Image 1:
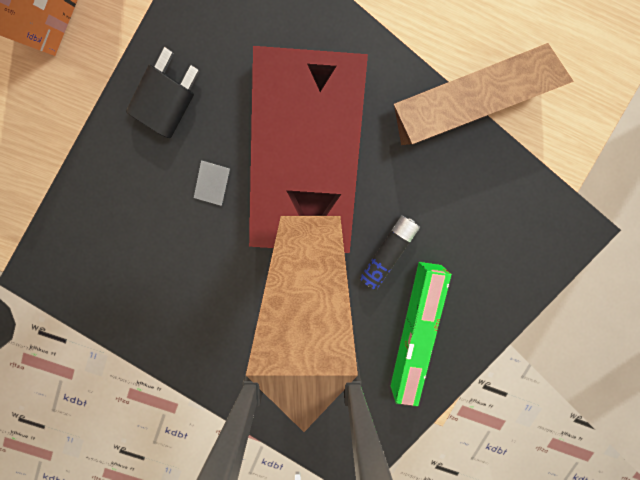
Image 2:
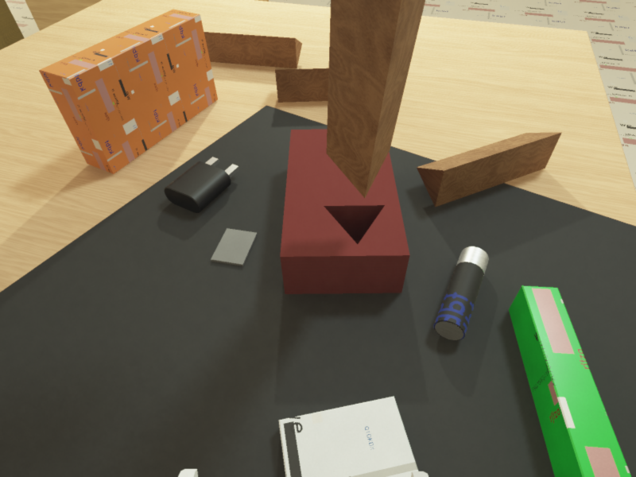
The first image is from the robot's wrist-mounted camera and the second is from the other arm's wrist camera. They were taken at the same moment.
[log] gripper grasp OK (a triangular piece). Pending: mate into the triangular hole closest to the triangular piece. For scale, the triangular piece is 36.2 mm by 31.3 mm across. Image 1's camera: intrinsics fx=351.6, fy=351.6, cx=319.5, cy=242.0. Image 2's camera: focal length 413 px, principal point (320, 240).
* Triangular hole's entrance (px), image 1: (312, 208)
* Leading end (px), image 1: (310, 230)
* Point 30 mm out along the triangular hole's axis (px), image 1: (311, 214)
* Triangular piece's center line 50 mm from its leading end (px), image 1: (308, 278)
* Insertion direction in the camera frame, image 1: [0.00, -0.24, 0.97]
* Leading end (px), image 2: (360, 166)
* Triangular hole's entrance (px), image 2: (355, 217)
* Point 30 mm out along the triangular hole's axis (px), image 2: (357, 181)
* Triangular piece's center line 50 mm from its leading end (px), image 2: (370, 98)
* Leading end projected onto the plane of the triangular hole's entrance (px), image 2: (356, 225)
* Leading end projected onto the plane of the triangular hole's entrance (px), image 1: (312, 217)
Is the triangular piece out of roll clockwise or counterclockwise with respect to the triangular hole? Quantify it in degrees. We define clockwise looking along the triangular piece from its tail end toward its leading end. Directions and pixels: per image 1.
Counterclockwise, 3.9 deg
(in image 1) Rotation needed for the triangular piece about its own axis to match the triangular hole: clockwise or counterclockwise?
Clockwise
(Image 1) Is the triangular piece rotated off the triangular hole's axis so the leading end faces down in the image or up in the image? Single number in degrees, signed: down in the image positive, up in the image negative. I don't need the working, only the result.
-16.5
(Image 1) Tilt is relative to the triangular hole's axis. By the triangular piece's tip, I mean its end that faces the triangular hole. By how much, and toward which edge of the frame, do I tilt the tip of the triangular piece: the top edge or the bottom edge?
16.5° toward the bottom edge
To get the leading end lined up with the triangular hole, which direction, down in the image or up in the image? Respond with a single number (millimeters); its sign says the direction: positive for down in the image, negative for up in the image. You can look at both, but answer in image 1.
-7
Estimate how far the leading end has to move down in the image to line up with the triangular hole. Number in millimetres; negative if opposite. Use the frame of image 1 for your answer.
-7
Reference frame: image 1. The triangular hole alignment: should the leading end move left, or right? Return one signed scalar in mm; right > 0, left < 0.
0
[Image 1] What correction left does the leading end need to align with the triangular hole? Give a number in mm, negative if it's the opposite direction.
0
